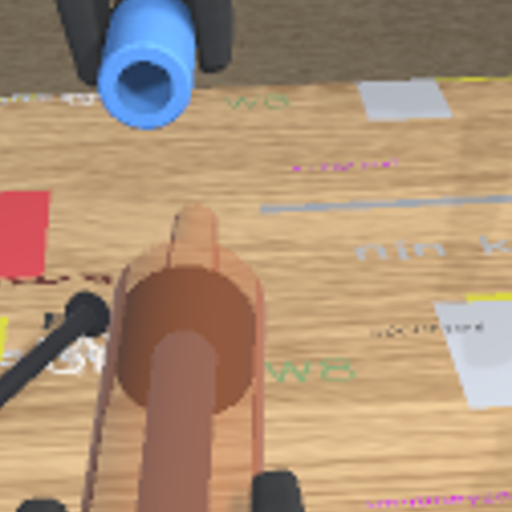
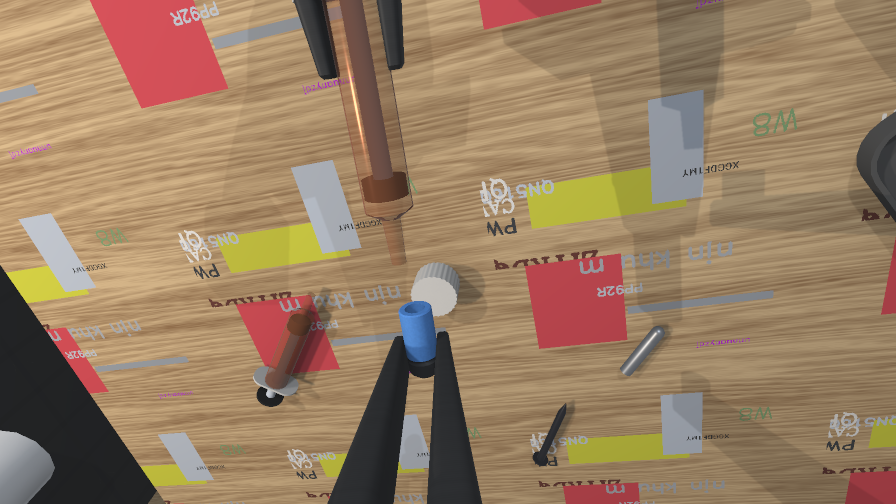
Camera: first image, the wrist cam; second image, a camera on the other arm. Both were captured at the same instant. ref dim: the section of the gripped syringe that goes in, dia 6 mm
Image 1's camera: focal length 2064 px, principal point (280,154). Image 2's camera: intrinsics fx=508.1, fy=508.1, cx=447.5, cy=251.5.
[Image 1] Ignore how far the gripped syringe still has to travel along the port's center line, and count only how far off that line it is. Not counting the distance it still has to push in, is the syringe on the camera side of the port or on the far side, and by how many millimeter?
On the far side, 10.5 mm.

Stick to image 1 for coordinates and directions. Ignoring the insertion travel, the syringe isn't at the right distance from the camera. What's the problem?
It's too far from the camera.

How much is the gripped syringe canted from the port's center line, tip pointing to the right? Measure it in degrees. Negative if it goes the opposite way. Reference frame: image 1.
0
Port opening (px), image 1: (144,87)
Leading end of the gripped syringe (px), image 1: (195,223)
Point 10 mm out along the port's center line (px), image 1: (139,124)
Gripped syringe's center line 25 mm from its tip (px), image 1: (186,339)
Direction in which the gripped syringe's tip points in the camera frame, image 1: [0.00, -0.42, 0.91]
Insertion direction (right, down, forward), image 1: [0.00, -0.42, 0.91]
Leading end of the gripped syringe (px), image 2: (399,262)
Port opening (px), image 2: (414,308)
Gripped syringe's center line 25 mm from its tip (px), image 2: (385,188)
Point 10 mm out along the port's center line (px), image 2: (409,279)
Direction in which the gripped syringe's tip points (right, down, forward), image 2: [0.13, 0.92, 0.37]
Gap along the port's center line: 11.0 mm
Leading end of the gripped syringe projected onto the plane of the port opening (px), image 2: (404,292)
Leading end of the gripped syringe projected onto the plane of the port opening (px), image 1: (199,180)
